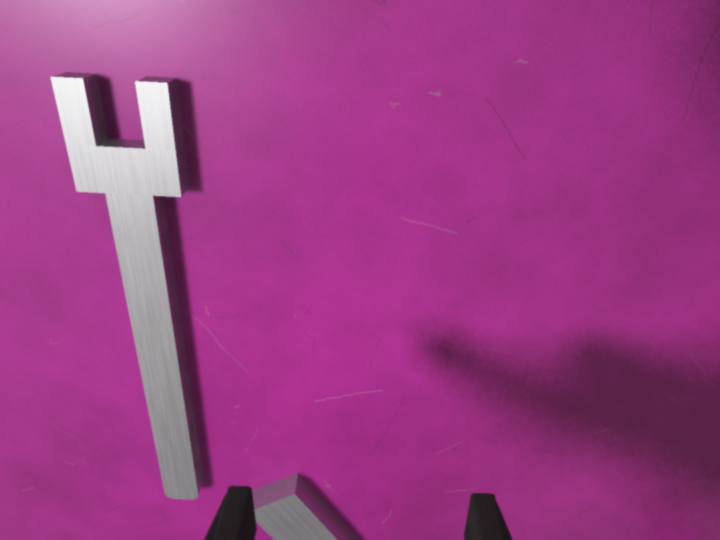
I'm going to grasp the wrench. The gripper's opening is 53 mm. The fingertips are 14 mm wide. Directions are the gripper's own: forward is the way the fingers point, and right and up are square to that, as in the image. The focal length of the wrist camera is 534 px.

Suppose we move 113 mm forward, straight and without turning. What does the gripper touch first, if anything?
The table

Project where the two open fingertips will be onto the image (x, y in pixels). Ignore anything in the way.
(305, 280) and (427, 283)

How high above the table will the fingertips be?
-11 mm

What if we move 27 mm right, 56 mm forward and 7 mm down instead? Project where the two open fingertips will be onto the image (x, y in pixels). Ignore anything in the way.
(364, 382) and (517, 386)

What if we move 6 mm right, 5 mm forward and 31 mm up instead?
(274, 400) and (504, 406)

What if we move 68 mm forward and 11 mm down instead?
(292, 368) and (435, 372)

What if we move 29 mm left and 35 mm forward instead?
(182, 405) and (353, 409)
